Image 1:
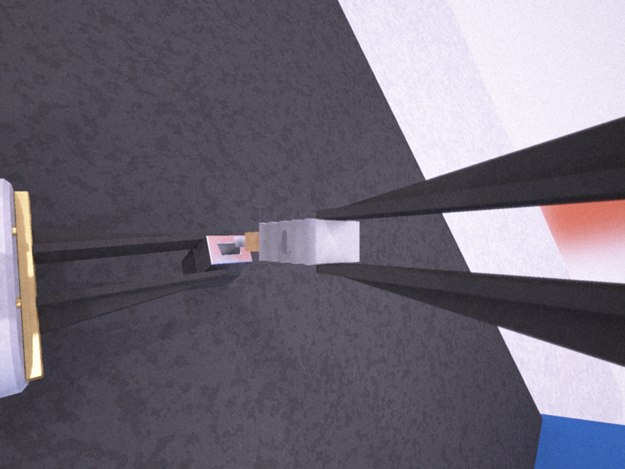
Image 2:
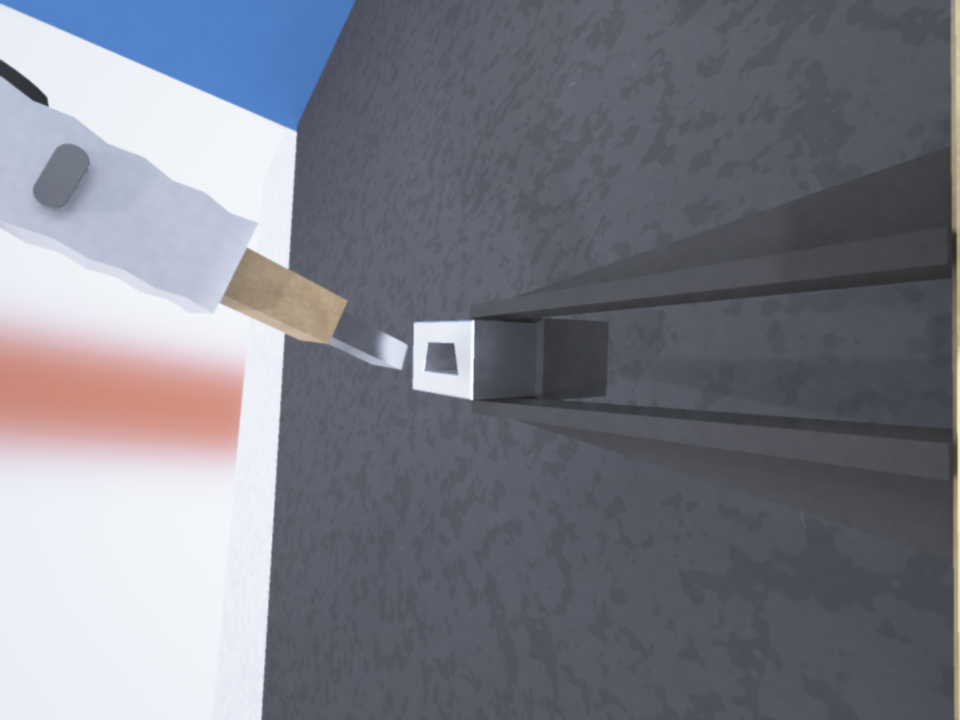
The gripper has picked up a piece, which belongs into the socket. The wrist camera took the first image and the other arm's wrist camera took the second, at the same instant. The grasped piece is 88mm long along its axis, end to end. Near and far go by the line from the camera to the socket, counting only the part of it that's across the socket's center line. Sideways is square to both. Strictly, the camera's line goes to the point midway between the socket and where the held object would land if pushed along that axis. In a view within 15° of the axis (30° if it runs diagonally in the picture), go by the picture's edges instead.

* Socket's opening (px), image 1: [230, 248]
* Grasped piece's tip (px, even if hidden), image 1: [244, 241]
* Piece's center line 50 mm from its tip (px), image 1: [288, 241]
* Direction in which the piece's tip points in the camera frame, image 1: [-0.61, 0.01, 0.79]
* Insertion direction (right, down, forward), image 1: [-0.57, 0.41, 0.71]
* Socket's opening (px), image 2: [439, 357]
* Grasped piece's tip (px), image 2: [392, 356]
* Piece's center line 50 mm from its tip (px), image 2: [189, 256]
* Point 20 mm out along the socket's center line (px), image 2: [369, 358]
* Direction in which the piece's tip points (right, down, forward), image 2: [0.71, 0.39, 0.59]
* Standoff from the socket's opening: 11.7 mm
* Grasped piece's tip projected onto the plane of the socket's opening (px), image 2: [431, 355]
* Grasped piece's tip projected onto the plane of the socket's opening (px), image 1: [236, 248]

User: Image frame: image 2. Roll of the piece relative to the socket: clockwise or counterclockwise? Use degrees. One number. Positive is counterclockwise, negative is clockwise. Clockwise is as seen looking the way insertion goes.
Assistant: -2

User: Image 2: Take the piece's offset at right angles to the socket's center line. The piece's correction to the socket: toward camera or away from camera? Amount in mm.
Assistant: Toward camera, 4.2 mm.

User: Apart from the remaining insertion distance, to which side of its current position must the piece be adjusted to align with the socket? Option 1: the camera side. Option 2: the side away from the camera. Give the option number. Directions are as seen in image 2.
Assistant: 1

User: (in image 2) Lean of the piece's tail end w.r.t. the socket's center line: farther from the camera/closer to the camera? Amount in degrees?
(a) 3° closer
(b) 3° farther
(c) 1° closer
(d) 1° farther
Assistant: a

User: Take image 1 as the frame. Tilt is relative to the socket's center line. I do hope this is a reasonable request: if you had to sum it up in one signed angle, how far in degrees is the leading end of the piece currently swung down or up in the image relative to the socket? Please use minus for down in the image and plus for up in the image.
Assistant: +18°

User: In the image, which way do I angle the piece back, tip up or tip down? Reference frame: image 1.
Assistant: Tip down

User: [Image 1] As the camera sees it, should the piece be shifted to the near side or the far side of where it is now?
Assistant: the near side
